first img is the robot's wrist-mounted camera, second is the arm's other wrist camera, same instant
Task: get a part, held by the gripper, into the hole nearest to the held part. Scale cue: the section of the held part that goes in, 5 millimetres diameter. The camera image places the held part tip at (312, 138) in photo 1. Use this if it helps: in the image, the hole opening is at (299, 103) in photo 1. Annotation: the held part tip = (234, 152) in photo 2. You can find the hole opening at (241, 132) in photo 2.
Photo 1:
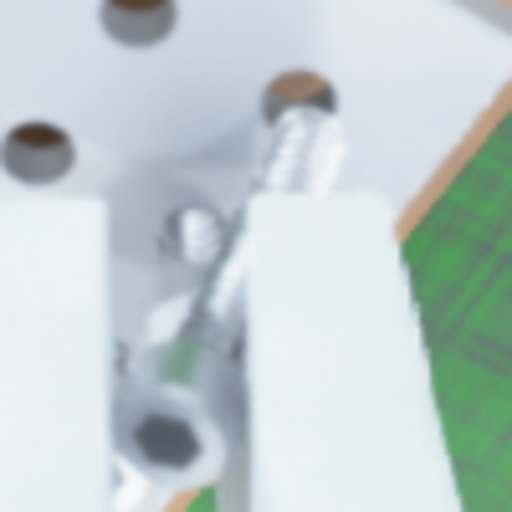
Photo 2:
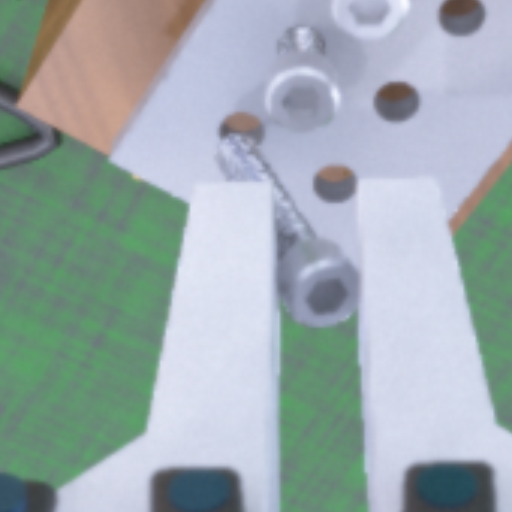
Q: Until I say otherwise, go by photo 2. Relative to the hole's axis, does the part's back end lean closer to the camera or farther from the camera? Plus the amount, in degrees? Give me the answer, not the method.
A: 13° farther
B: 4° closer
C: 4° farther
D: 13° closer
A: B
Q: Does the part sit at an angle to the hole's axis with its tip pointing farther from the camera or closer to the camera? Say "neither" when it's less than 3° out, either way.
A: farther
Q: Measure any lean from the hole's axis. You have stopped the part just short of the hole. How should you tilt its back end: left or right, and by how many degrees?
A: Left, 17°
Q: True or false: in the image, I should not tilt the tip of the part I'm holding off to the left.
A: True
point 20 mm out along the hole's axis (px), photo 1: (314, 267)
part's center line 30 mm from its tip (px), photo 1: (180, 415)
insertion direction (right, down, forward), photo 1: [-0.01, -0.53, 0.85]
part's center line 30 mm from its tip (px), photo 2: (318, 283)
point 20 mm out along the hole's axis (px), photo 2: (236, 225)
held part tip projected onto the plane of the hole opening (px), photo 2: (236, 132)
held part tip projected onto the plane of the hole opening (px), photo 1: (308, 103)
